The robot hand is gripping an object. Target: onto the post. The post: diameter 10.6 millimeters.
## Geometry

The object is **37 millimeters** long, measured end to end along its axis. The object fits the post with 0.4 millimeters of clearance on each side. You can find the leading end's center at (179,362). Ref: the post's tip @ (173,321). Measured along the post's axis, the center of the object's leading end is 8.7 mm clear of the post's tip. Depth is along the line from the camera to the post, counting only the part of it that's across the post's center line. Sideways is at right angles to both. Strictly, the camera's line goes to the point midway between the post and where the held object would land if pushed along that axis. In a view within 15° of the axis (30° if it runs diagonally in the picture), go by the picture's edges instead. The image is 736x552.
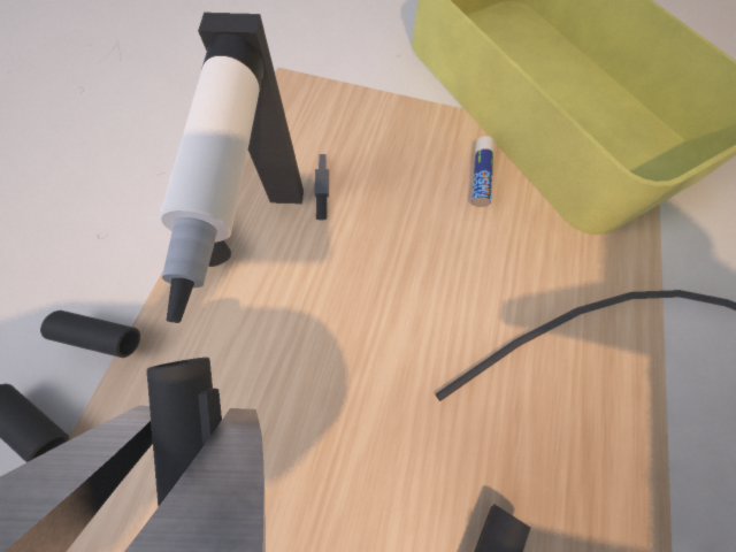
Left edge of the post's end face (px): (166,320)
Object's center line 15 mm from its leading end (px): (184,423)
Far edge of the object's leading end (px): (177,360)
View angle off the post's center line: 78 degrees
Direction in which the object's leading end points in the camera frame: [-0.14, -0.99, 0.09]
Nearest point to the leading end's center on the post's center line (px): (164,357)
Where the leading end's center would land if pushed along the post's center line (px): (186,328)
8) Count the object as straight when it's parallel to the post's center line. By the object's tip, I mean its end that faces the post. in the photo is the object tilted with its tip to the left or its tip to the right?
left
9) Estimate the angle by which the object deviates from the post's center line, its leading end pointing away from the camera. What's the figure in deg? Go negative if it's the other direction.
-10
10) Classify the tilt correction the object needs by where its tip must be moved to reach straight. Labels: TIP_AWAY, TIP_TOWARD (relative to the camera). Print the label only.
TIP_AWAY
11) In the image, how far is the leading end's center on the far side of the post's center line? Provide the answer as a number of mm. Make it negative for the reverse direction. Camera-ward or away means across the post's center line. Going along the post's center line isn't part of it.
+7
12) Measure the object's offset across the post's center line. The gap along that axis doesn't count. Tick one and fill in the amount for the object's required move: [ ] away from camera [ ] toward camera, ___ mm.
Toward camera, 7 mm
